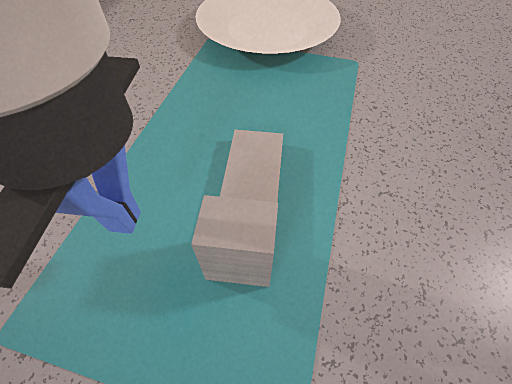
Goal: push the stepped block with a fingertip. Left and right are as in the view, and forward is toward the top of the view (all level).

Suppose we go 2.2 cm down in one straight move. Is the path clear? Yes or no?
Yes
